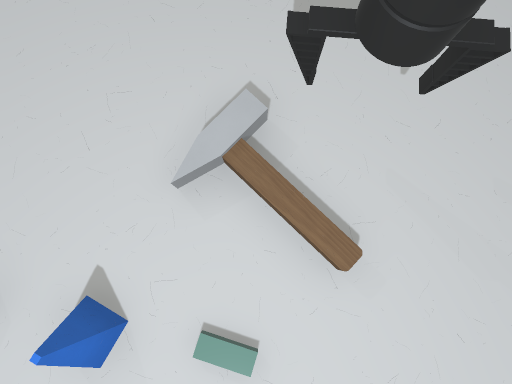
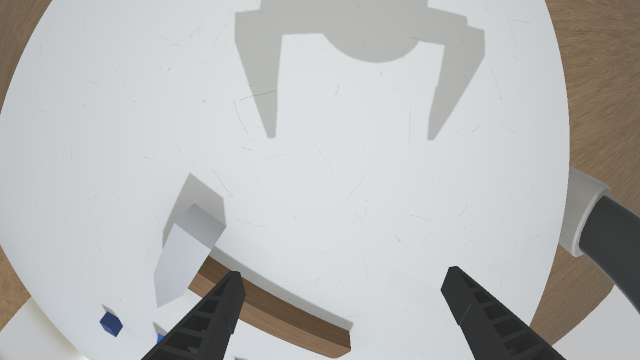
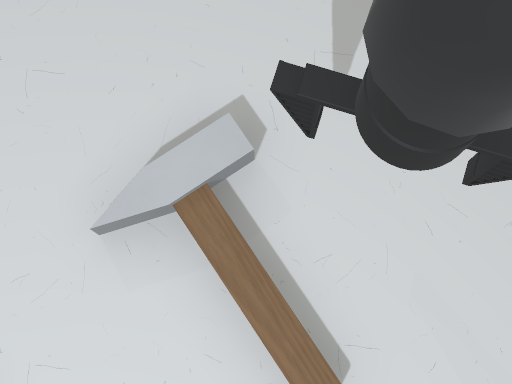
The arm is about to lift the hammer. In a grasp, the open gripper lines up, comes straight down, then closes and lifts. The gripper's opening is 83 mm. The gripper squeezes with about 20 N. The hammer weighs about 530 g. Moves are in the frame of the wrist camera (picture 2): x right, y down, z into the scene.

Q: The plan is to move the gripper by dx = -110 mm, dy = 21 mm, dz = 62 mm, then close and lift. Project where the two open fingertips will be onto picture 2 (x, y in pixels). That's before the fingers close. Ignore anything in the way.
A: (143, 257) and (235, 271)

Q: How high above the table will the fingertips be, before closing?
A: 15 mm

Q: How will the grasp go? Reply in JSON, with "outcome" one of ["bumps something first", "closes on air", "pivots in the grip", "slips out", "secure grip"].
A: {"outcome": "secure grip"}

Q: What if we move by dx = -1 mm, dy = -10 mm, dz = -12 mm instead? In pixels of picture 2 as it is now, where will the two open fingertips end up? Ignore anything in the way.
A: (228, 272) and (460, 266)

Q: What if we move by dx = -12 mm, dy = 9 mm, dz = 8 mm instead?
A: (225, 290) and (410, 292)

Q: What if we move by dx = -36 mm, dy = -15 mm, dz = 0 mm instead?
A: (165, 241) and (363, 251)

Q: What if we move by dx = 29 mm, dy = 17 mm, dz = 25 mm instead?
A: (315, 294) and (462, 282)
